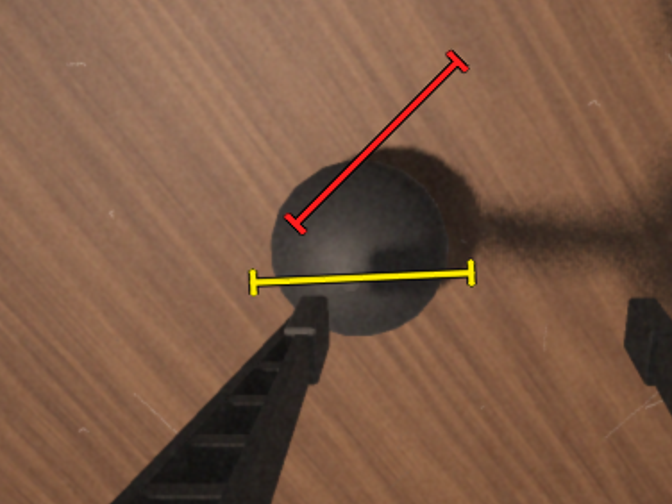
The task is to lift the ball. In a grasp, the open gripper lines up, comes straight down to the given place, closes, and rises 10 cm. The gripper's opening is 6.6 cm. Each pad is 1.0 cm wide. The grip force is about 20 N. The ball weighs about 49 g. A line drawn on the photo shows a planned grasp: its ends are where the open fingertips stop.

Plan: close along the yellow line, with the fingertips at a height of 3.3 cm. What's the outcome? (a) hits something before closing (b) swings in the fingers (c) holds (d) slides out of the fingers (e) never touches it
c
